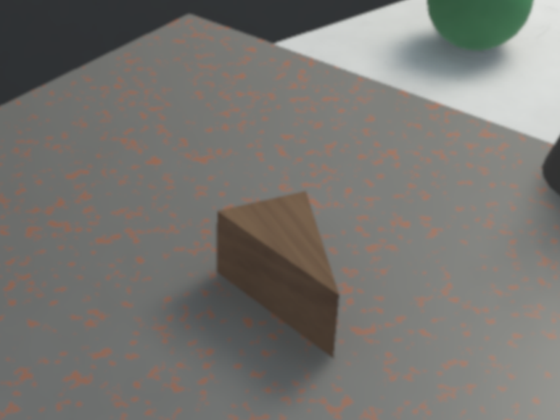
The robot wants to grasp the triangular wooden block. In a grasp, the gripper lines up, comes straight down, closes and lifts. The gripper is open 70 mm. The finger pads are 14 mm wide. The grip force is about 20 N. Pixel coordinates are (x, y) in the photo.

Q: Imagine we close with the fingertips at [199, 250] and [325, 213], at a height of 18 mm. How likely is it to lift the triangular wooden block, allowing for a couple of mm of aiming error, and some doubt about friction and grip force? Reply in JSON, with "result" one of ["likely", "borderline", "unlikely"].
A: {"result": "likely"}
